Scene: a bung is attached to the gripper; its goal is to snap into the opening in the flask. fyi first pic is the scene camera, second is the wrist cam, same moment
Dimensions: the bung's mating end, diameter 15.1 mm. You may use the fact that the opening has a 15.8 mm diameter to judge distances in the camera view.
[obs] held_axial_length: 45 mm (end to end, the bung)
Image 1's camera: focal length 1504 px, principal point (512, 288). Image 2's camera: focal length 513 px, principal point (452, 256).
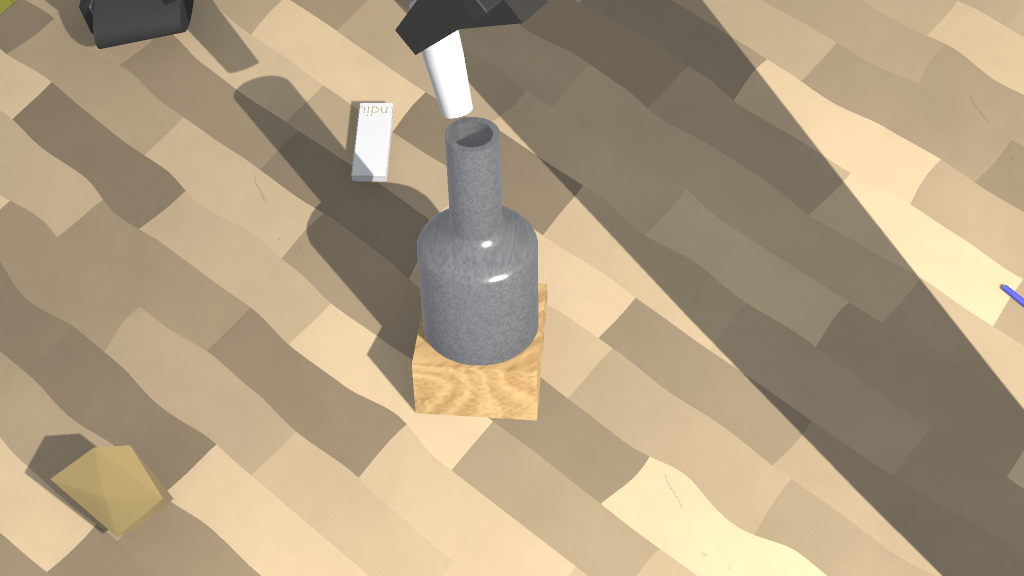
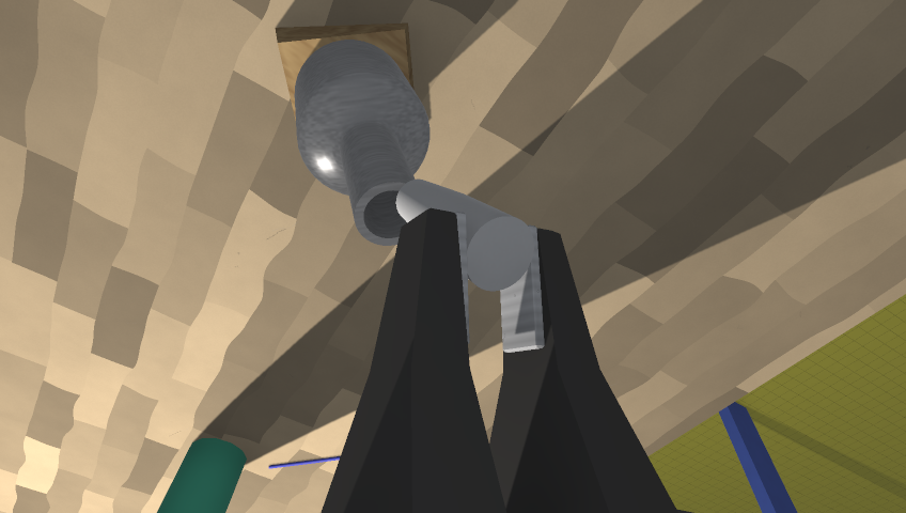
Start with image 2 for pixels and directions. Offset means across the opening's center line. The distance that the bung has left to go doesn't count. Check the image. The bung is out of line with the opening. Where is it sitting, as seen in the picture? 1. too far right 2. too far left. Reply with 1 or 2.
1

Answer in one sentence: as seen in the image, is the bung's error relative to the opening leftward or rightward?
Its error is rightward.

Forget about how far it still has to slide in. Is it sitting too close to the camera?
Yes

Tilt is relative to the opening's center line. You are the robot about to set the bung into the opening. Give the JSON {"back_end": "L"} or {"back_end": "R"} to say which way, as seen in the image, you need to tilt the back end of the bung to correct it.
{"back_end": "L"}

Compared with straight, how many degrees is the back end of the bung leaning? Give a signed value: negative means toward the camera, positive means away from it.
-9.7°

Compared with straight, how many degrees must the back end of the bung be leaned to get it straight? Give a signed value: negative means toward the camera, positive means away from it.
+9.7°

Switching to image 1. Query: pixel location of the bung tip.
(457, 111)

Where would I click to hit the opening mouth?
(472, 134)

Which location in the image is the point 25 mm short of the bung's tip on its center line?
(442, 51)

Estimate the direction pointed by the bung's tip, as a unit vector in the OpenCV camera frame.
[0.21, 0.83, 0.51]

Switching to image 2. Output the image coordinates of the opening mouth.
(391, 215)

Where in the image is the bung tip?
(416, 200)

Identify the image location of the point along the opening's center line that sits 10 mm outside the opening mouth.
(397, 233)

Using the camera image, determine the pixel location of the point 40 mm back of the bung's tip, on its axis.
(489, 247)

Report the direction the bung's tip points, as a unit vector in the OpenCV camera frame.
[-0.44, -0.33, 0.84]

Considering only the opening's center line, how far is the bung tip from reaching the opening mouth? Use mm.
5.3 mm

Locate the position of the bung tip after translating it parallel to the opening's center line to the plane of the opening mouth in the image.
(412, 191)

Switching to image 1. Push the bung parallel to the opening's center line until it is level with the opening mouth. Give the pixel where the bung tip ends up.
(458, 122)
